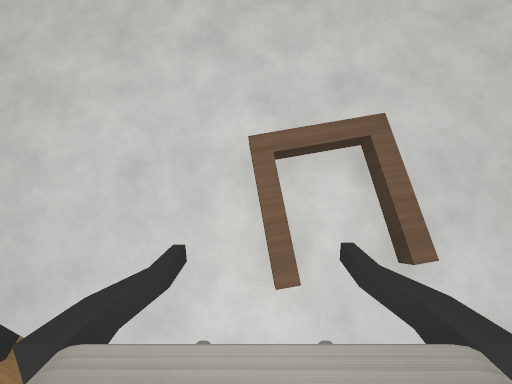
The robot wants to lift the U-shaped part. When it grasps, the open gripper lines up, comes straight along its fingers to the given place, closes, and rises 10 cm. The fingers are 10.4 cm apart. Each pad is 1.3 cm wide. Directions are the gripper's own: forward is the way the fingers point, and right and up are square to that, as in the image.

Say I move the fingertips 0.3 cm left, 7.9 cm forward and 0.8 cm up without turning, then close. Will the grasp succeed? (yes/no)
yes
